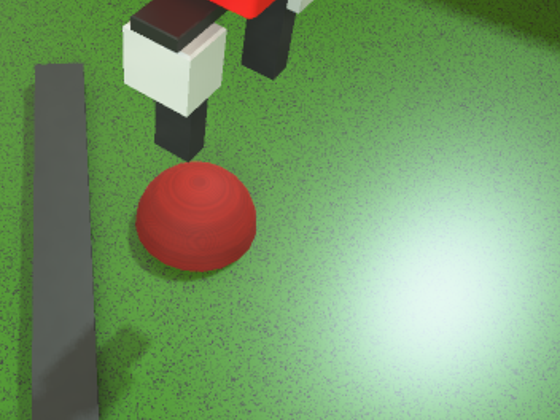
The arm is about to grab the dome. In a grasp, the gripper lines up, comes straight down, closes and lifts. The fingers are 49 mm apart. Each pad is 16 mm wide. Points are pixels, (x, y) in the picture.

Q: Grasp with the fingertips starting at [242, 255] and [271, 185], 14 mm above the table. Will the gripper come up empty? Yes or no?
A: Yes
